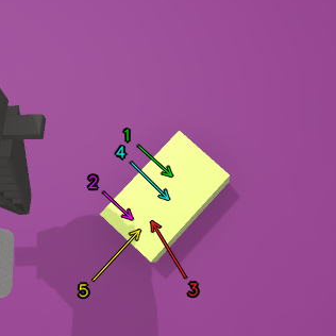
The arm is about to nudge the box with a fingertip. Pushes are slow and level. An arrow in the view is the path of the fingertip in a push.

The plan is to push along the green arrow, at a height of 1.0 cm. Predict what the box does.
It slides, and turns clockwise by about 20° (seen from above).
